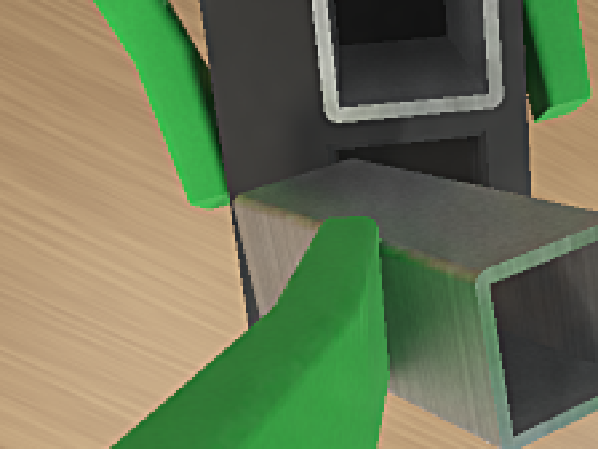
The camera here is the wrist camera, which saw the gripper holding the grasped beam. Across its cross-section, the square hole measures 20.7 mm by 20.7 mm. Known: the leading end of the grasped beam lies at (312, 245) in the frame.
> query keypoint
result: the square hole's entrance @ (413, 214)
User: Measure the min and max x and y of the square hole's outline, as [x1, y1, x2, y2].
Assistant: [334, 137, 488, 289]
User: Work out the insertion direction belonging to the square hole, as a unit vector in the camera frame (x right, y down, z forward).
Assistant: [-0.09, -0.37, 0.93]
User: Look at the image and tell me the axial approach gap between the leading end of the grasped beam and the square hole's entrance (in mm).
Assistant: 7.9
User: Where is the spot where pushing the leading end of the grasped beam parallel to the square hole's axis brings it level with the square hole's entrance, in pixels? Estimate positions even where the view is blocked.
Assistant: (313, 230)
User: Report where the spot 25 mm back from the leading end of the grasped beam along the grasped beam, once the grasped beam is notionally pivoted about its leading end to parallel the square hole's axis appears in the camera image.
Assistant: (307, 304)
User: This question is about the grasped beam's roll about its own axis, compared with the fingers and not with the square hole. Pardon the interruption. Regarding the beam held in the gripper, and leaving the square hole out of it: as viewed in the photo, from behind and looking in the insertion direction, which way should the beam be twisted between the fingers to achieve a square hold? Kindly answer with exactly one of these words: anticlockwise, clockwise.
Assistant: clockwise
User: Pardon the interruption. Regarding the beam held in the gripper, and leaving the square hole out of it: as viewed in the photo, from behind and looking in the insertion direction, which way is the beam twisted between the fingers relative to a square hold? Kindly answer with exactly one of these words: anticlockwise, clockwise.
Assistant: anticlockwise
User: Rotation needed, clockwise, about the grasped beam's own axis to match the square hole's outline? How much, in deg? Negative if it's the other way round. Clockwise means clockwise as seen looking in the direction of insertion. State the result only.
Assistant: 5
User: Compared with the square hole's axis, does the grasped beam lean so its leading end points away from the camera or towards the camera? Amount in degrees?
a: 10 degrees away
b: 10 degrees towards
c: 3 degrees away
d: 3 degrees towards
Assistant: c
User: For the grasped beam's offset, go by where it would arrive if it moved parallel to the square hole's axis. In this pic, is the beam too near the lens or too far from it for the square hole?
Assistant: Too far
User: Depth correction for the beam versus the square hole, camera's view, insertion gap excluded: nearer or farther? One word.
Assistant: nearer
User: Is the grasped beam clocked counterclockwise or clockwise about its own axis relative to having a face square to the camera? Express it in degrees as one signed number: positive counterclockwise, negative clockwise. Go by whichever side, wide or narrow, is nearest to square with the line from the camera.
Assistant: 35
